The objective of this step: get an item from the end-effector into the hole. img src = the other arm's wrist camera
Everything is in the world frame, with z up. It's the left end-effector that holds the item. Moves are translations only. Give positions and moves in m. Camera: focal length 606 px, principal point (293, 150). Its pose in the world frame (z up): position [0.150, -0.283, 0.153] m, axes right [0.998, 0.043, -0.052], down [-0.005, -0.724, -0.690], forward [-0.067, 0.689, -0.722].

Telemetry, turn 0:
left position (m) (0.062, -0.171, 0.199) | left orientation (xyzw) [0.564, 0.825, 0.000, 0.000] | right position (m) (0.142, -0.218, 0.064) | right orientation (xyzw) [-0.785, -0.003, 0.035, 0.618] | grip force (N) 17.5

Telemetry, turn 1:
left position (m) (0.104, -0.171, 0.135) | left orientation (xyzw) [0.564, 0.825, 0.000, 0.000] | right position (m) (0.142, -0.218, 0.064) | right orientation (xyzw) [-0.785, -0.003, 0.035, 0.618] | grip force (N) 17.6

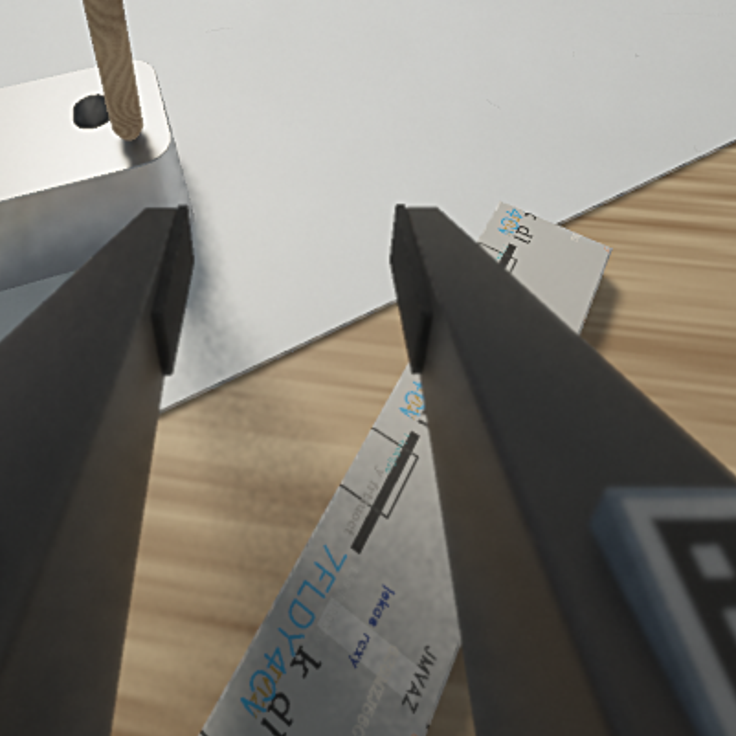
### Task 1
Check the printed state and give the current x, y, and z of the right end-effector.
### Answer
(0.142, -0.218, 0.064)

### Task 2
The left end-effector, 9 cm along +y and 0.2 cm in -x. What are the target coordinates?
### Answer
(0.102, -0.081, 0.135)
